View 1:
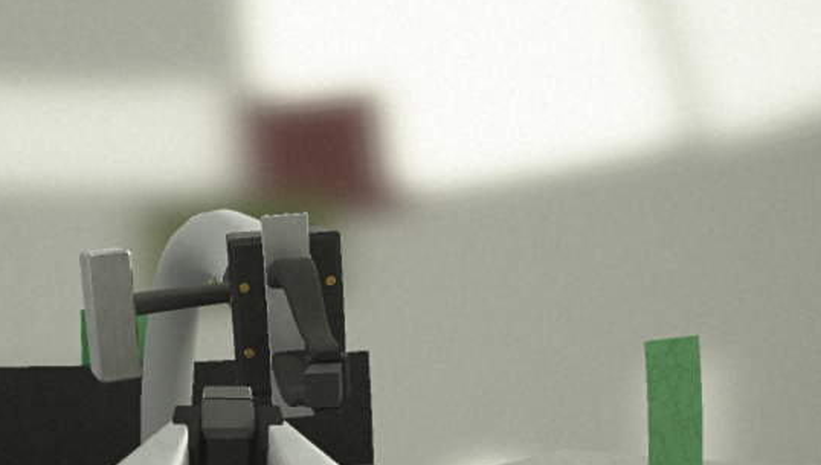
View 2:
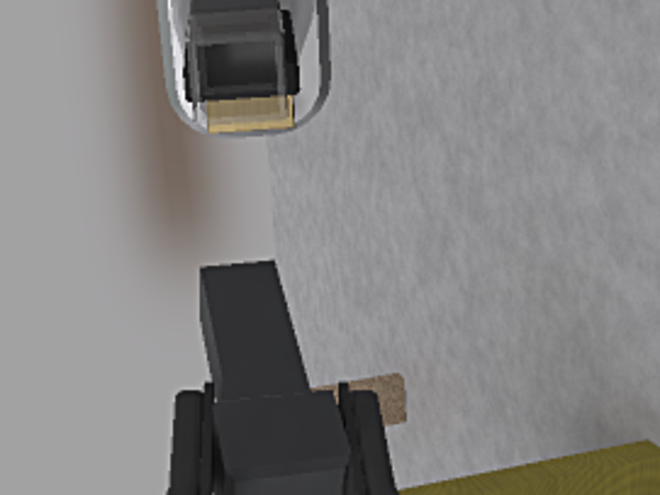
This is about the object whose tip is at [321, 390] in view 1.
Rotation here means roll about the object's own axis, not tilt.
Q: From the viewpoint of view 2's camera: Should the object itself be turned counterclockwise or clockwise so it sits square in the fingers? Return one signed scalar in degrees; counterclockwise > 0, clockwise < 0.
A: 1
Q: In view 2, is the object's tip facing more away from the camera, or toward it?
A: Away
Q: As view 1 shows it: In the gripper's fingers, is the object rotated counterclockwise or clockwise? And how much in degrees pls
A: 1 degree counterclockwise
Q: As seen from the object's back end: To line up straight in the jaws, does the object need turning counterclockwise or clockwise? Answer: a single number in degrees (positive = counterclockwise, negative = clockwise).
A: 1
